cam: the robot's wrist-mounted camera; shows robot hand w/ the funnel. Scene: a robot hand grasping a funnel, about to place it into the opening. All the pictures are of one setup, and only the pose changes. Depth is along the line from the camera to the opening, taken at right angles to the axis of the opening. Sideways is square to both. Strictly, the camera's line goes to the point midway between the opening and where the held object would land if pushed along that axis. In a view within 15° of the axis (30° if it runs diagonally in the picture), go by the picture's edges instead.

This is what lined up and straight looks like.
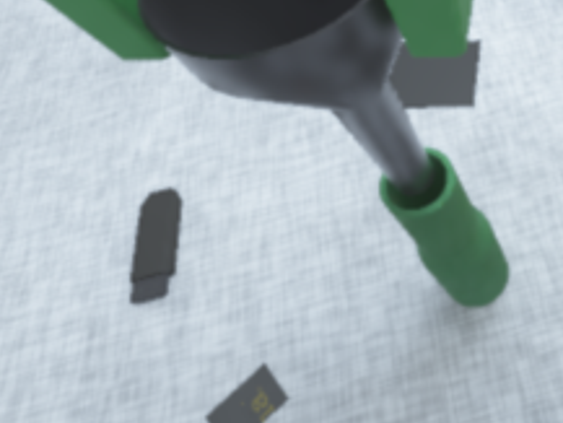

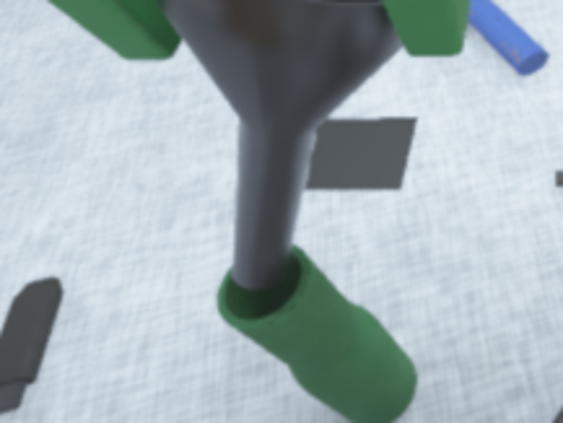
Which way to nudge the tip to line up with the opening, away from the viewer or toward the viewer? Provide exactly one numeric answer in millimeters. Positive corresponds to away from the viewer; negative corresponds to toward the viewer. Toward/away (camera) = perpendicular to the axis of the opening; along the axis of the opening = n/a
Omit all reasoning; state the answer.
-1.0
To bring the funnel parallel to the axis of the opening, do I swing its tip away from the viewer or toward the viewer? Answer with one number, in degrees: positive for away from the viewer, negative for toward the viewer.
-9
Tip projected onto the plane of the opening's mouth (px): (266,275)

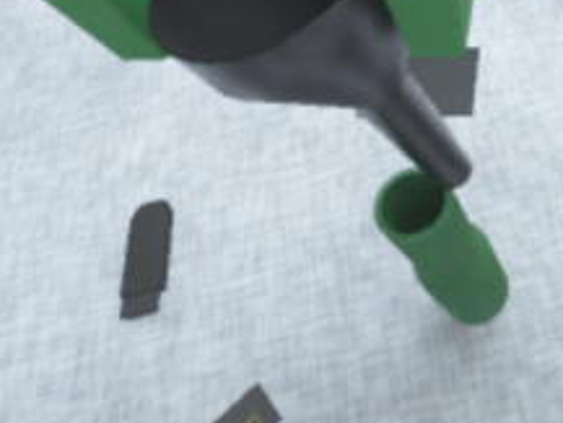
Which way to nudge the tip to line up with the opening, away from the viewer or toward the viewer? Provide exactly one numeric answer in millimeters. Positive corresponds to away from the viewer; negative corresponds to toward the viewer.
-1.2
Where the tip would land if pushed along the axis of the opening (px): (454,172)

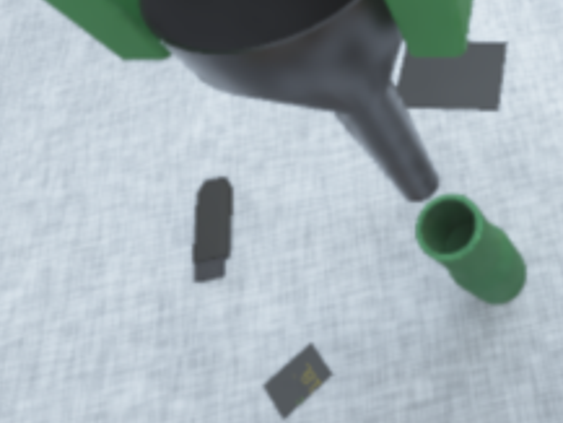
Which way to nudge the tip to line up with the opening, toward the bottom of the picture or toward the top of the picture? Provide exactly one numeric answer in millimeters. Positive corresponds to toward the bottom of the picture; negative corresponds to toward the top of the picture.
4.6
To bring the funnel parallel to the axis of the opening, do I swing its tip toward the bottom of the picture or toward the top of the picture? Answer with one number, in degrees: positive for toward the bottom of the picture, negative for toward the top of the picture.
-9
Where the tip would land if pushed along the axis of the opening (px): (446,211)

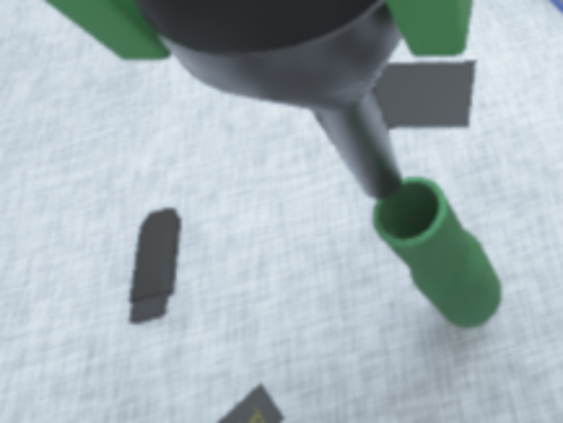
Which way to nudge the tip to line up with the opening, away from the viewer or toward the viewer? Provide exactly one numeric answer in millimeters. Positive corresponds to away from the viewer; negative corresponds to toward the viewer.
-6.1
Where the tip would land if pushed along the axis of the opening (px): (394,197)

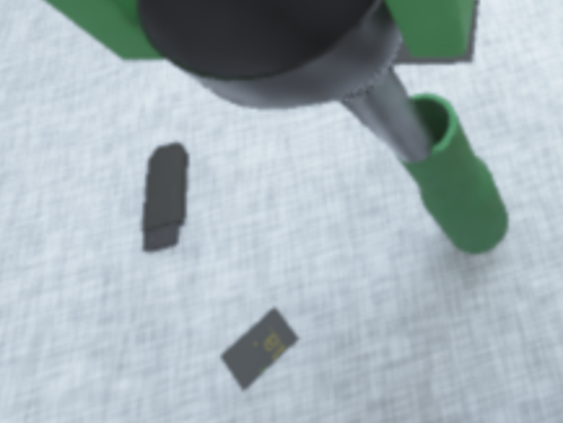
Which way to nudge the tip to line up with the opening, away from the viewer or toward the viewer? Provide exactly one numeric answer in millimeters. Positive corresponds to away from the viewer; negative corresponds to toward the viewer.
4.9
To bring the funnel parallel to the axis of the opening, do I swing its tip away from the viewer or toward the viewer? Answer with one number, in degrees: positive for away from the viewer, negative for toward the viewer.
-5
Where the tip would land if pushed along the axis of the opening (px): (415,144)
